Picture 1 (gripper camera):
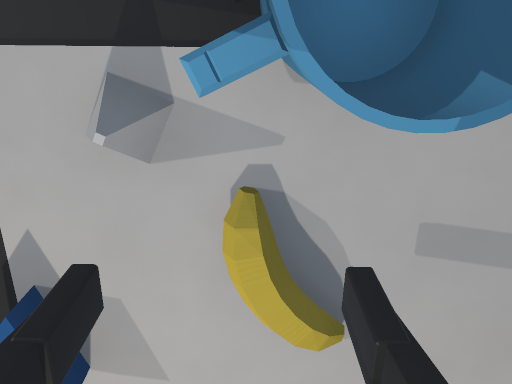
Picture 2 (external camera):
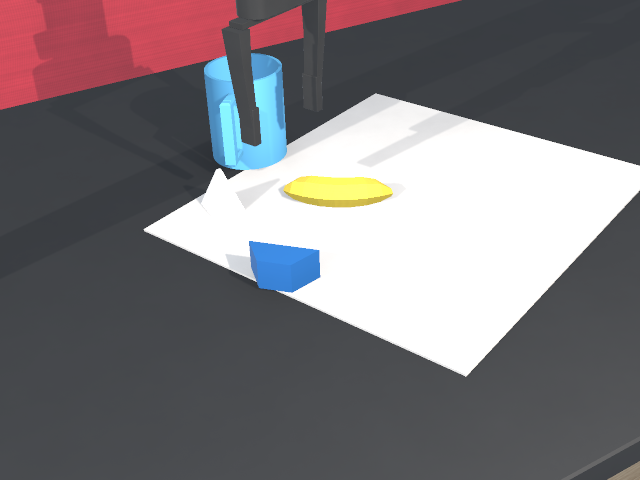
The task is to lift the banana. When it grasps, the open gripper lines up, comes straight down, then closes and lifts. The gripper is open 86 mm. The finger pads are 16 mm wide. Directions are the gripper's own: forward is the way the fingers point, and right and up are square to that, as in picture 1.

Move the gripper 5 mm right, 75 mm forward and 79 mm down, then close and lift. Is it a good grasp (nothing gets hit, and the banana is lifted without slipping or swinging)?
No.

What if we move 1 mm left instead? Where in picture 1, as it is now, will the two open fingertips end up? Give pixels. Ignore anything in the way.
(98, 287) and (340, 289)

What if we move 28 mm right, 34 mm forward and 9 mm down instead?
(194, 261) and (388, 263)
